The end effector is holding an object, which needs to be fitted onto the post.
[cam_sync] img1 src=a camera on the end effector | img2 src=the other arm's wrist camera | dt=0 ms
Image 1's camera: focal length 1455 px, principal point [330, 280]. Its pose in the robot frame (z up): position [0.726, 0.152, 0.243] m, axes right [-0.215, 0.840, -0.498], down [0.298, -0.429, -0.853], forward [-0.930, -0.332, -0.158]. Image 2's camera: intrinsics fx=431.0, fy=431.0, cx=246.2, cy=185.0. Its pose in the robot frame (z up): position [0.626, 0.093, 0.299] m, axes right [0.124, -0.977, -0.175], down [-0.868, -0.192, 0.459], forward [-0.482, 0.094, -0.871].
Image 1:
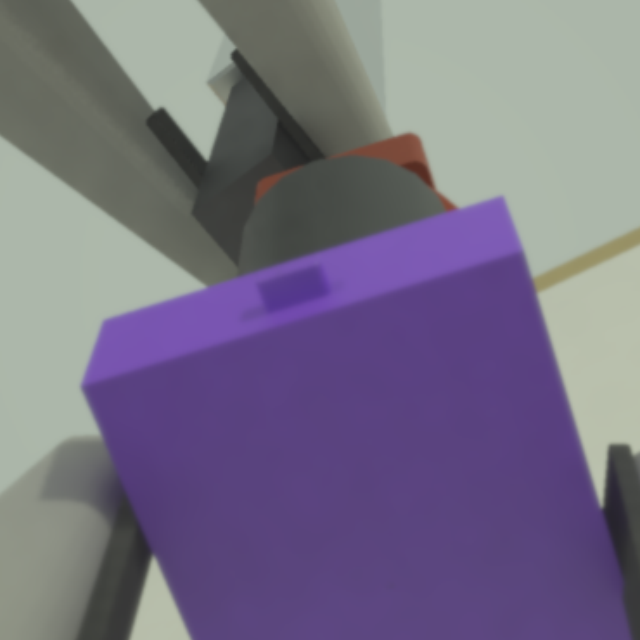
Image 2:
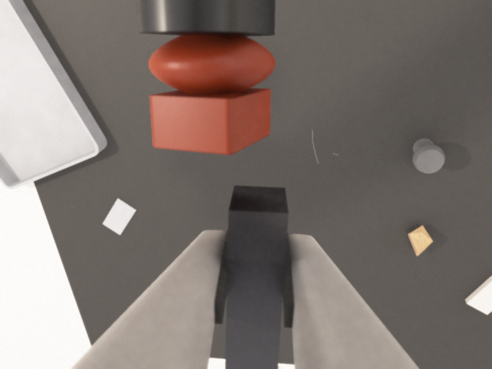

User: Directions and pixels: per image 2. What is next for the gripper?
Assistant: Swing the object's rear end 2° to the right, pivoting on its leading end. Roll it 20° anticlockwise, as seen from its rear end. Shift the object 8.9 mm to the right and 4.4 mm nearer to the camera. Then push it straight on.
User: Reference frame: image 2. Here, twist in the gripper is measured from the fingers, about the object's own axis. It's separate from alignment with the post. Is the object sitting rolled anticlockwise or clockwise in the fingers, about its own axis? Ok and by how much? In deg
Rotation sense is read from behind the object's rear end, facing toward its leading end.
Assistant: anticlockwise, 19°
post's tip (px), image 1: [275, 236]
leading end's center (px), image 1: [367, 250]
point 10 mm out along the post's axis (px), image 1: [269, 273]
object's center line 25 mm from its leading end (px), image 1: [377, 357]
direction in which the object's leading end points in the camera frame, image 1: [-0.01, -0.37, 0.93]
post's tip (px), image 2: [259, 198]
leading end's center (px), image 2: [215, 140]
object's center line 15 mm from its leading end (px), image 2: [213, 61]
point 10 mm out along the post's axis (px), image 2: [261, 148]
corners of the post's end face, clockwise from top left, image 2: [234, 185], [285, 187], [288, 213], [228, 210]
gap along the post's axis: 10.2 mm
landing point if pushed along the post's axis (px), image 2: [214, 189]
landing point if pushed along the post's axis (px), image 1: [367, 214]
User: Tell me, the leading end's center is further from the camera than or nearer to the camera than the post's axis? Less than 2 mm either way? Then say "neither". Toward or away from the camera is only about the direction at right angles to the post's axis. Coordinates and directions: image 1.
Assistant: nearer
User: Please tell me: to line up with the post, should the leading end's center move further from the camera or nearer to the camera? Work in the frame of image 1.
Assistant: further
